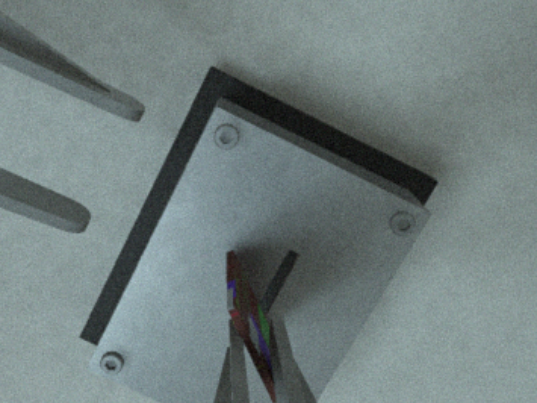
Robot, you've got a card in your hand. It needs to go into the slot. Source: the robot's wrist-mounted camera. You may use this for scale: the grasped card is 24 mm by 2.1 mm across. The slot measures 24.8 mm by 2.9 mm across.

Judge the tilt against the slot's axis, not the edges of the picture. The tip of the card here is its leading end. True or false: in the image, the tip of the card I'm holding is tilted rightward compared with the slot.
False
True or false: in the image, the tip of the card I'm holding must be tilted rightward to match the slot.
True
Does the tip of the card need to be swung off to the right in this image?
Yes.
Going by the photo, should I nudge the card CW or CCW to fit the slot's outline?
Nudge it 50.8° CW.
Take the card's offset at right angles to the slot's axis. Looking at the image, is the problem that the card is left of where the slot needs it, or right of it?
It's left of it.
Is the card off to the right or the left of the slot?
It's off to the left.
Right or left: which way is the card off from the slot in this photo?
It's off to the left.
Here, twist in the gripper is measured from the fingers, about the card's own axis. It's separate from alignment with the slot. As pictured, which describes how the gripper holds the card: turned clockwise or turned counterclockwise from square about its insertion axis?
It's held turned counterclockwise from square.
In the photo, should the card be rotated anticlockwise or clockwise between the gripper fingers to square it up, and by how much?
It should be rotated 24.2° clockwise between the fingers.
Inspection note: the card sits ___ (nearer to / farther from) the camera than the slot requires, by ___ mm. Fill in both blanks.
Nearer to, 1.0 mm
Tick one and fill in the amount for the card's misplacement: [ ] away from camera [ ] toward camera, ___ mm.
Toward camera, 1.0 mm
